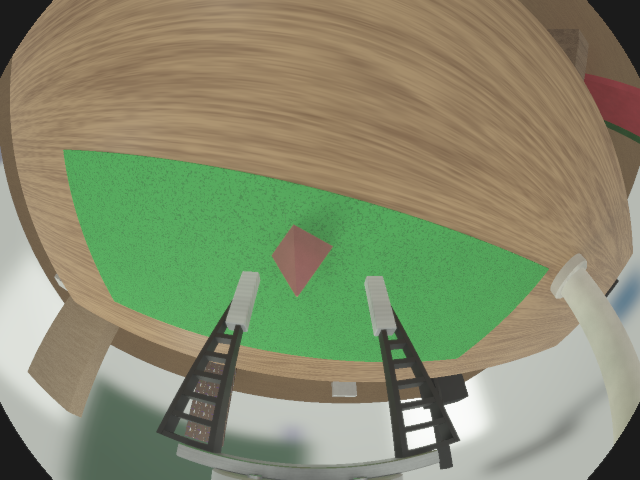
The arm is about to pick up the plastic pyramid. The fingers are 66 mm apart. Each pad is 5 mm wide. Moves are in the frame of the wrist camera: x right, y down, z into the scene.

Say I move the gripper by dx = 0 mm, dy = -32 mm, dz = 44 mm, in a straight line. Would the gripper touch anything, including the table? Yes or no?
Yes
